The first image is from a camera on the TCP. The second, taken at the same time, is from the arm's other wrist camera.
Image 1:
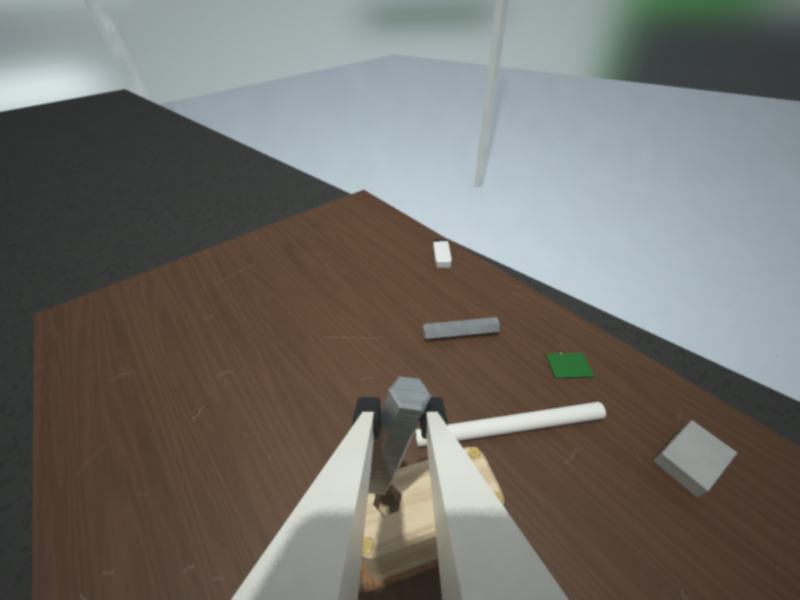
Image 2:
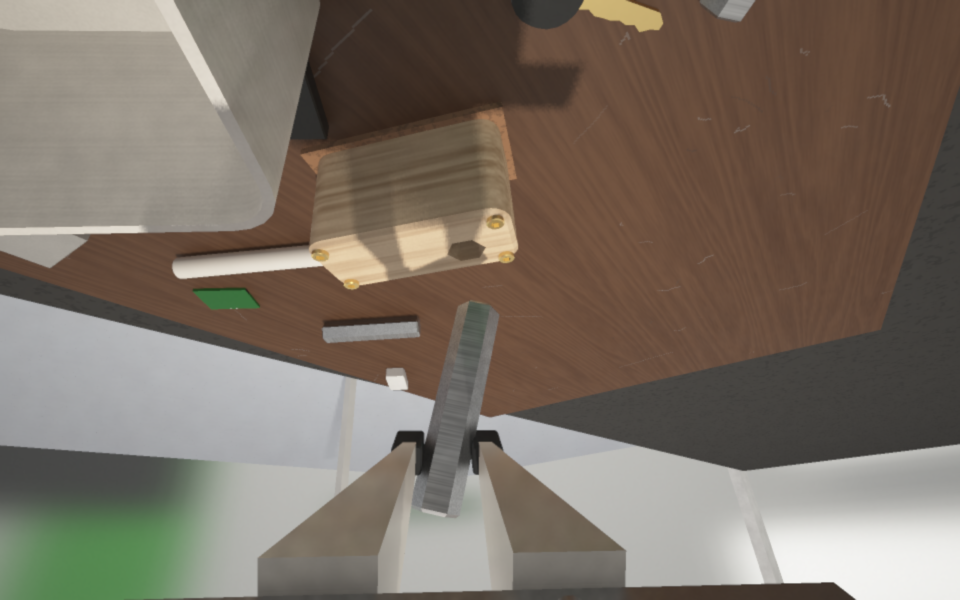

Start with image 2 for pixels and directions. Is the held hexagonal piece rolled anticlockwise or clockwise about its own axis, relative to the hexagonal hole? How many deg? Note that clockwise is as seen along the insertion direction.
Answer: 16 deg clockwise
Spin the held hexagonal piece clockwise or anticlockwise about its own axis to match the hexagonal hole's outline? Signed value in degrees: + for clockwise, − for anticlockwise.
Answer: -16
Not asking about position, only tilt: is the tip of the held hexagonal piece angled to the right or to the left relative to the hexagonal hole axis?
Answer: Right
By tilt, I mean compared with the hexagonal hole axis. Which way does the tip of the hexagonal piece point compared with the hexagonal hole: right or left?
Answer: Right
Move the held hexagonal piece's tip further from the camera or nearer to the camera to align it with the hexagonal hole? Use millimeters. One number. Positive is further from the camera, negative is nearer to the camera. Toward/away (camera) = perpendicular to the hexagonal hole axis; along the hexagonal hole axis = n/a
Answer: -0.3
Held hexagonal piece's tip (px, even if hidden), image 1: [376, 479]
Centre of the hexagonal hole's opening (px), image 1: [387, 499]
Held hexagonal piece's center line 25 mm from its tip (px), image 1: [386, 453]
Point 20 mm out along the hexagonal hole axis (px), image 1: [384, 483]
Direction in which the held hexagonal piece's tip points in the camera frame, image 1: [-0.21, 0.77, 0.60]
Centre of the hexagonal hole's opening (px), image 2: [466, 250]
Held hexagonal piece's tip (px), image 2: [479, 307]
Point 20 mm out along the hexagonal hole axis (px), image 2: [469, 296]
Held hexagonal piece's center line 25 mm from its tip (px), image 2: [465, 372]
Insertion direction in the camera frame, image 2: [-0.07, -0.90, 0.43]
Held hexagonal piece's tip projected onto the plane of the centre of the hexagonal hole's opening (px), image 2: [474, 250]
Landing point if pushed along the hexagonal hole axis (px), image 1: [381, 499]
